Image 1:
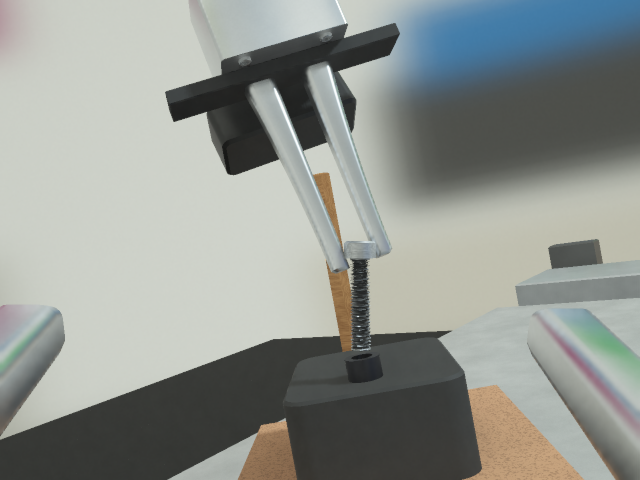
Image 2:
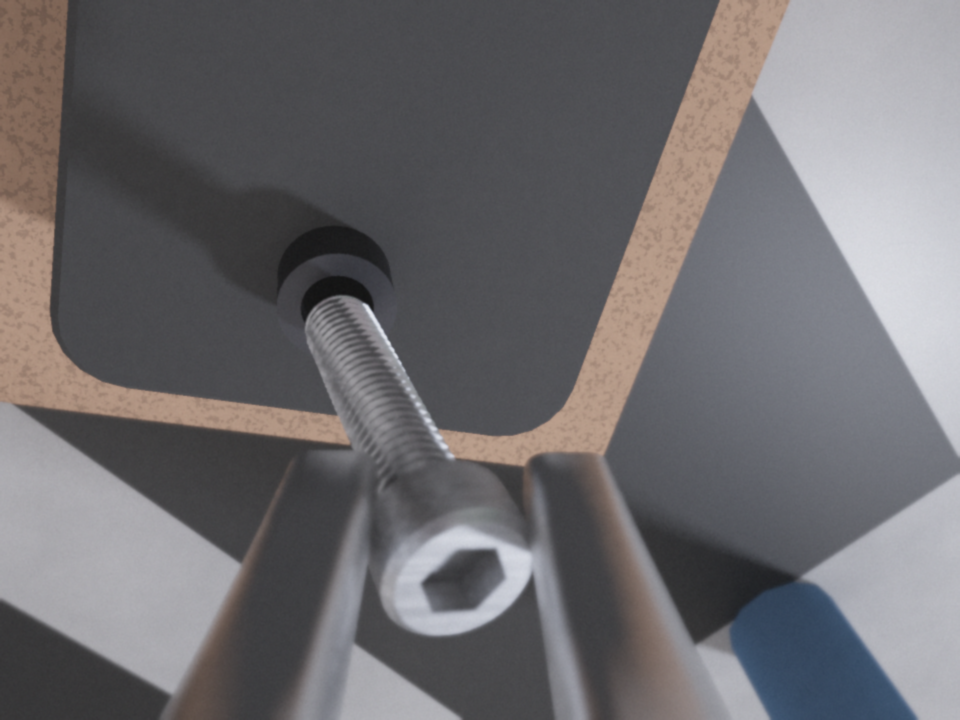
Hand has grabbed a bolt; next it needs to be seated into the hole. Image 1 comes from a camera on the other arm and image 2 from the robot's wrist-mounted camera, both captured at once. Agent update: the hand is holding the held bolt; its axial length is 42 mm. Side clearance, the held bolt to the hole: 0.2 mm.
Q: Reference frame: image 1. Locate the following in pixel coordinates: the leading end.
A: (360, 349)
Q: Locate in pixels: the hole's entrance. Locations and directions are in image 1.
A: (361, 356)
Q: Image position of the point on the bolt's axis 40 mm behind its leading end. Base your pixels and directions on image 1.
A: (359, 246)
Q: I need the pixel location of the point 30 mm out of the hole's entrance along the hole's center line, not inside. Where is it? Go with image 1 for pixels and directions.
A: (347, 280)
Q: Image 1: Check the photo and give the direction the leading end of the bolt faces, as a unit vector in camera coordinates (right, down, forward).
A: [0.01, 1.00, -0.01]
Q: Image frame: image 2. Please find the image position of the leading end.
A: (338, 325)
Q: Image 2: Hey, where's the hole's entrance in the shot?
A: (337, 308)
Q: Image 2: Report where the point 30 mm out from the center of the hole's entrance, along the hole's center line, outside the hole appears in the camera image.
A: (352, 464)
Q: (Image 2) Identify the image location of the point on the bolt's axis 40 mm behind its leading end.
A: (454, 560)
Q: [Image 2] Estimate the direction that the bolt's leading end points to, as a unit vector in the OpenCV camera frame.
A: [-0.35, -0.48, 0.80]
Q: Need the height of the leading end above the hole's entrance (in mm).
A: 2.8 mm
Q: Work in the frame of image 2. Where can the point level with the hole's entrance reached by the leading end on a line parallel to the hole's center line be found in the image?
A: (337, 314)
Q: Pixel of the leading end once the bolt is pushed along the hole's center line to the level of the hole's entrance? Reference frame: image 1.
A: (362, 356)
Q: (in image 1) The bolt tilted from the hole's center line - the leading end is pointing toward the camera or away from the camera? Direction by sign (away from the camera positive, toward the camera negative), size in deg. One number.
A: -2.0
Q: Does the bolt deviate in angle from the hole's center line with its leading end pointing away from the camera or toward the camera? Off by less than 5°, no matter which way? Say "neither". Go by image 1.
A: neither
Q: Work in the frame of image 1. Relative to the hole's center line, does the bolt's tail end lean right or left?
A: right
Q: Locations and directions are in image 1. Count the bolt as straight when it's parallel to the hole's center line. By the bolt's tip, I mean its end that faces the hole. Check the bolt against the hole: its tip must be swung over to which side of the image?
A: Right
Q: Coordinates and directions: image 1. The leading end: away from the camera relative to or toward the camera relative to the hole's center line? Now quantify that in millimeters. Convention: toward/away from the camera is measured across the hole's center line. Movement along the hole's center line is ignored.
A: toward, 0.7 mm
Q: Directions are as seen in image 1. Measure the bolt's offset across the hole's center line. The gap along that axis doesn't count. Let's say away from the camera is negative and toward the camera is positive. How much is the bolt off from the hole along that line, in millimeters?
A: +0.7 mm
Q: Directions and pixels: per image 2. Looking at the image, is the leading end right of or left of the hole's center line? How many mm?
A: left, 0.1 mm
